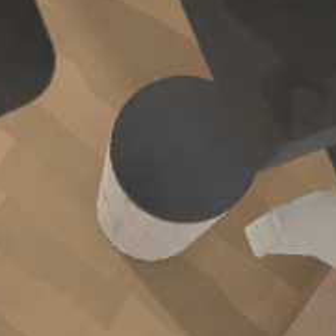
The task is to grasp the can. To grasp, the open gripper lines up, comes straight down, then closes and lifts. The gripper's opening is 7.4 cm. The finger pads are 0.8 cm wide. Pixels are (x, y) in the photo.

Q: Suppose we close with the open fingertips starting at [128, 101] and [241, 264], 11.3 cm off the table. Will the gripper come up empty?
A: No
